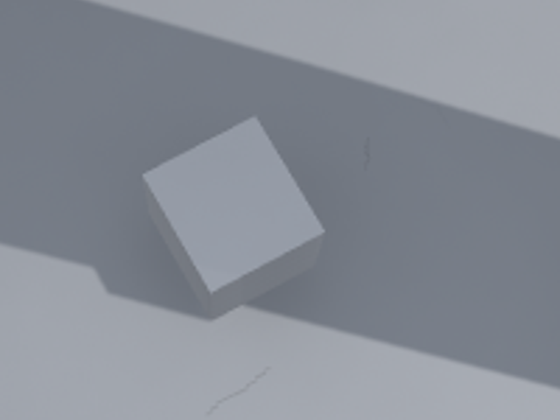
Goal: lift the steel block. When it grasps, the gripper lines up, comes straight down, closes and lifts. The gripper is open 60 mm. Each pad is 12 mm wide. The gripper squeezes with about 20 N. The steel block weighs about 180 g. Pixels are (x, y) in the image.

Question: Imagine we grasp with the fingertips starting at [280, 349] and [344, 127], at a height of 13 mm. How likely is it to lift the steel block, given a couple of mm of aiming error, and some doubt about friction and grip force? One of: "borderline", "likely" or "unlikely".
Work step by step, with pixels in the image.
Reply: Way in: clear.
The fingers overlap it by 9 mm from their tips.
They meet a corner or a slope.
That's too steep for friction to hold.
Answer: unlikely
